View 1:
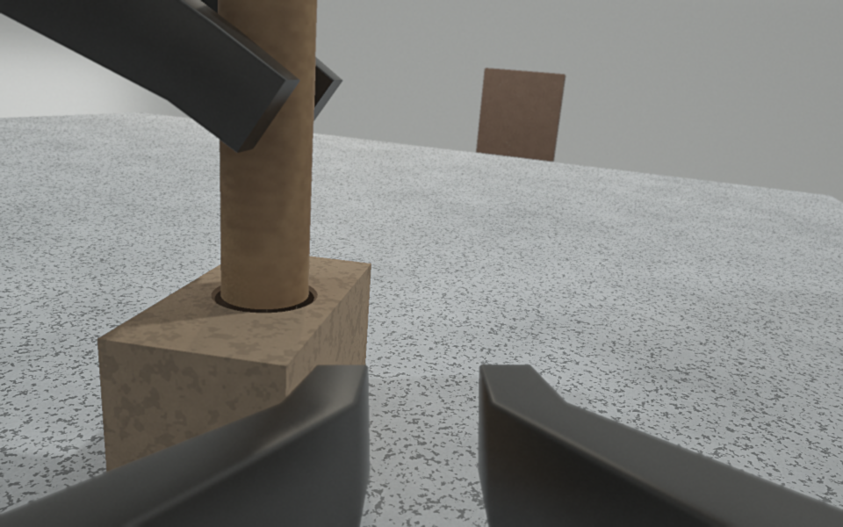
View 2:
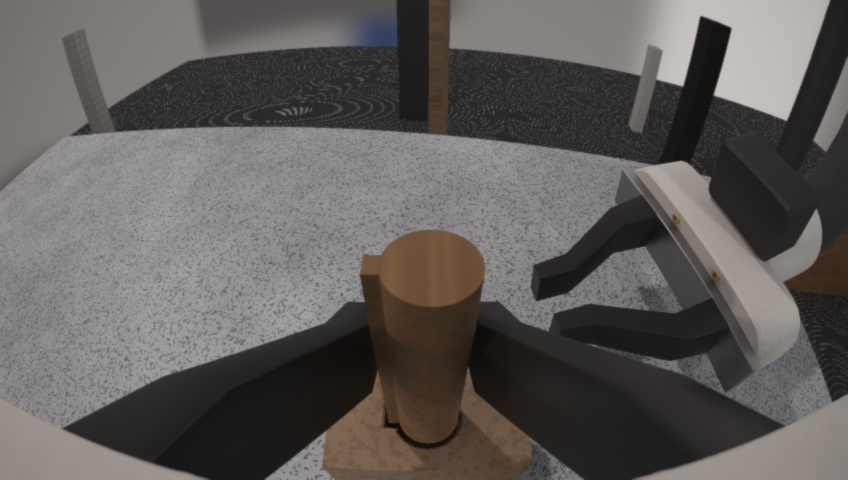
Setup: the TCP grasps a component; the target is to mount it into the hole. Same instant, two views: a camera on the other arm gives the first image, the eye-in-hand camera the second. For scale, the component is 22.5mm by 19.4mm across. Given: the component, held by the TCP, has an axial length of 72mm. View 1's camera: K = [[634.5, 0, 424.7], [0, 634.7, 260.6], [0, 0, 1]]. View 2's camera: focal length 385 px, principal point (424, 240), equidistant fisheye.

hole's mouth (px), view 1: (265, 294)
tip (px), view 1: (265, 293)
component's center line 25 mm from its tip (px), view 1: (266, 185)
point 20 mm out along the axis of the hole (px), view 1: (266, 208)
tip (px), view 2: (428, 416)
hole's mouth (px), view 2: (427, 416)
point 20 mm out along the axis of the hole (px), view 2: (428, 391)
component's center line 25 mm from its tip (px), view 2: (429, 383)
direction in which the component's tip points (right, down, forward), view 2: [0.00, 0.74, 0.67]
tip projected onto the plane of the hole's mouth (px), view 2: (428, 416)
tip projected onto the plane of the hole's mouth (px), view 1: (265, 294)

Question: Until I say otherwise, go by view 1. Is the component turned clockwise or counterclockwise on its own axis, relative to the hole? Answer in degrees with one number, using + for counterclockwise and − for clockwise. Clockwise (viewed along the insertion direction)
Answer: 0.0

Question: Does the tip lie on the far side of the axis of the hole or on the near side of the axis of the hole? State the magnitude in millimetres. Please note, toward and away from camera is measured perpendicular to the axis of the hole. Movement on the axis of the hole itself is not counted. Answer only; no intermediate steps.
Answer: 0.3 mm to the near side

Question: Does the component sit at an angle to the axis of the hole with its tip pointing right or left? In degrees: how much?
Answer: 0.0°

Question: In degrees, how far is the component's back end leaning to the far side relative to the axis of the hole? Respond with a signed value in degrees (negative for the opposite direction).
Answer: 0.0
